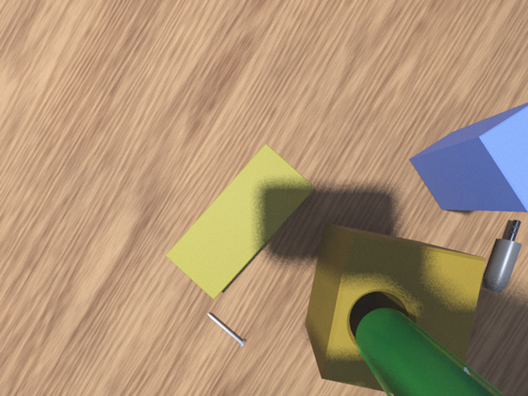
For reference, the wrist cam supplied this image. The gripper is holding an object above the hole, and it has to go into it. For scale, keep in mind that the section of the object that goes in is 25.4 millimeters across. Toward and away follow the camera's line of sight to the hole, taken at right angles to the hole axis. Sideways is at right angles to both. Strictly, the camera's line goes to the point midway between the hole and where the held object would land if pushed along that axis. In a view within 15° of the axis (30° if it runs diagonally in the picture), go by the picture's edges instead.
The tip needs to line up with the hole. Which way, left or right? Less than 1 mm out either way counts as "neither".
right
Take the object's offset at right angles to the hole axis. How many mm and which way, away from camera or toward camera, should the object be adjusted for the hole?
2.7 mm toward the camera.
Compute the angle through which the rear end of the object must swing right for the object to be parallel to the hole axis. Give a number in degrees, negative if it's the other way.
-1
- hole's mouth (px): (381, 323)
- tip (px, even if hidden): (384, 336)
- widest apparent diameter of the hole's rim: 61 px
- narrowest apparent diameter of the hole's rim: 60 px
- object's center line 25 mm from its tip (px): (431, 388)
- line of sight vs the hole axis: 38°
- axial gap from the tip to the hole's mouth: 2.7 mm
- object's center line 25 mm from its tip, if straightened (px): (429, 388)
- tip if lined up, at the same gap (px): (384, 326)
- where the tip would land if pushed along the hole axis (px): (380, 332)
